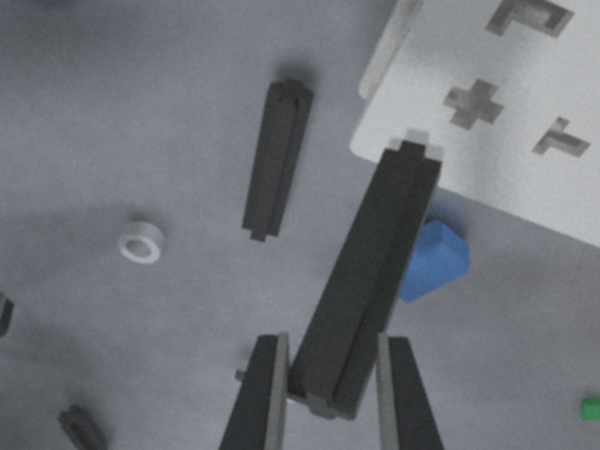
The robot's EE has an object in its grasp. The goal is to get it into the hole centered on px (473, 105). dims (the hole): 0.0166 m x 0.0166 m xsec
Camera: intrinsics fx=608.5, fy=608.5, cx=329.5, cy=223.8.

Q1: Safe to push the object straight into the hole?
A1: No. Swing the object's tail end 15.0 degrees to the right and 8.7 degrees nearer to the camera, pivoting on its leading end. Twist it 20.9 degrees clockwise, as seen from its tail end. Shift the object 16.7 mm to the right and 4.7 mm nearer to the camera. Then push it straight in.

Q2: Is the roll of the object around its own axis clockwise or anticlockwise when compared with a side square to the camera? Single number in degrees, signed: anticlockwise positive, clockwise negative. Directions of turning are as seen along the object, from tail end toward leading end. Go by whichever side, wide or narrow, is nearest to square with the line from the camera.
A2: 10.3

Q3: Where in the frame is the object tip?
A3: x=413, y=159

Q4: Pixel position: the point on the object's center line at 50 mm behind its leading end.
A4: x=354, y=312

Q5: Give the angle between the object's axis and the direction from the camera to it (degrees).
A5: 50.0 degrees

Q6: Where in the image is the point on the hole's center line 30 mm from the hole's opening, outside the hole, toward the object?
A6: x=477, y=171

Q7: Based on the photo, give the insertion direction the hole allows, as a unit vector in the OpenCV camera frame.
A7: [0.12, -0.70, 0.70]

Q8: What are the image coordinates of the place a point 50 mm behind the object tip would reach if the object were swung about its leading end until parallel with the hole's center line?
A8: x=407, y=301

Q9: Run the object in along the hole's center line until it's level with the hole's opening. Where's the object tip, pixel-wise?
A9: x=415, y=121
